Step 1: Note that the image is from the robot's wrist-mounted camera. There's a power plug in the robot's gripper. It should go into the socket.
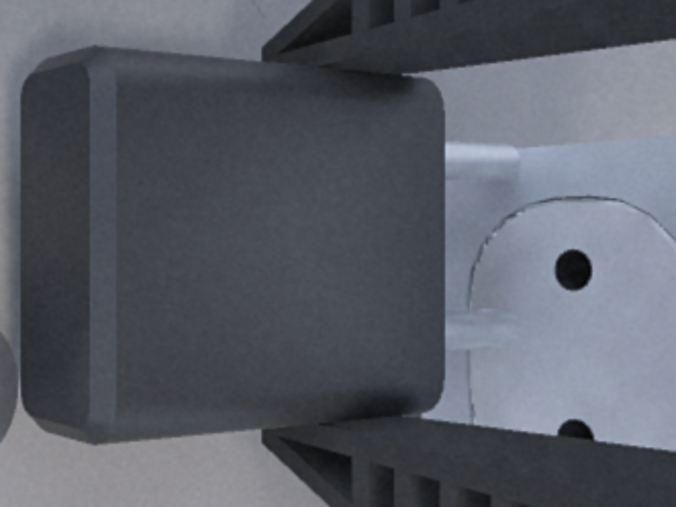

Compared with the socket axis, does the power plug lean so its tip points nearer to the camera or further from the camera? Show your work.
If it were straight, the power plug would be seen about 32° from end-on
It's seen about 44° from end-on
Its rear end leans 44 - 32 = 12° further from the camera, so its tip points nearer to the camera
So: Nearer
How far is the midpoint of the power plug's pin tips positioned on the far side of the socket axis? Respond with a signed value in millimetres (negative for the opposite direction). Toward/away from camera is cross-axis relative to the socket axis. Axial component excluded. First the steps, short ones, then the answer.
Tip at (509, 245), socket at (574, 355)
Gap along the axis ≈ 0.5 mm
Pushed straight in, it lands at (511, 245)
Its miss has a component of 56.0 px further from the camera
Scale that way ≈ 7.75 px/mm
Offset = 56.0 / 7.75 = 7.2 mm
So: 7.2
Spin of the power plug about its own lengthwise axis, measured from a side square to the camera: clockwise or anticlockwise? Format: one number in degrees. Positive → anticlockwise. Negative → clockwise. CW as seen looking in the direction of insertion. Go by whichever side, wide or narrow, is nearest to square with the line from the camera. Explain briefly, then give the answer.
Across its tip, its midline runs from (509, 145) to (509, 345)
Square to the camera, that would run from (509, 145) to (509, 345)
So it's rolled about 0°
So: 0
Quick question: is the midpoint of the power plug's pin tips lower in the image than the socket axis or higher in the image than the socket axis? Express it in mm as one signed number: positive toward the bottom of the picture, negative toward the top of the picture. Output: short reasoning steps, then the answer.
Tip at (509, 245), socket at (574, 355)
Gap along the axis ≈ 0.5 mm
Pushed straight in, it lands at (511, 245)
Its miss has a component of 112.5 px toward the top of the picture
Scale that way ≈ 8.77 px/mm
Offset = 112.5 / 8.77 = 12.8 mm
So: -12.8
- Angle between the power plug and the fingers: 90°
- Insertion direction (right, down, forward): [0.71, 0.00, 0.71]
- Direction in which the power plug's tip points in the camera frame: [0.83, 0.00, 0.55]
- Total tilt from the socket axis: 11°
